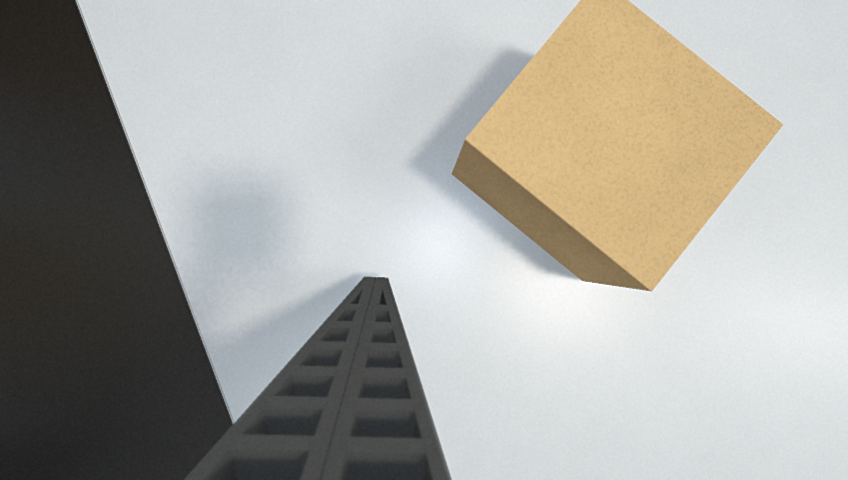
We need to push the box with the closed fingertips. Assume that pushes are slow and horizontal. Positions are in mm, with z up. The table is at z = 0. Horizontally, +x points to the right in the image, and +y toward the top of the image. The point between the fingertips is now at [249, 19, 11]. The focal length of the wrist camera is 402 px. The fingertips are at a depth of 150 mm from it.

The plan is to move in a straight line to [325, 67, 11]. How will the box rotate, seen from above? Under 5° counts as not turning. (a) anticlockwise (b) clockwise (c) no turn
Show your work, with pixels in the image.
The push goes from [376, 287] to [576, 162].
In the image, it goes mostly right.
The center of mass is at [589, 153]. Projected to the push's height, it's at [575, 162].
The push's line passes through the center of mass.
Pushing right, through the center of mass, slides it with almost no turn.
Answer: c

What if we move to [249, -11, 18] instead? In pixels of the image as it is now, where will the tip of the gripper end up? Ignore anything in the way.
[373, 374]

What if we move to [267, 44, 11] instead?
[424, 221]

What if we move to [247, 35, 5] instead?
[373, 245]

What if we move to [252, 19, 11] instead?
[384, 287]

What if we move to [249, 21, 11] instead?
[376, 283]

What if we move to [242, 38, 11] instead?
[358, 237]
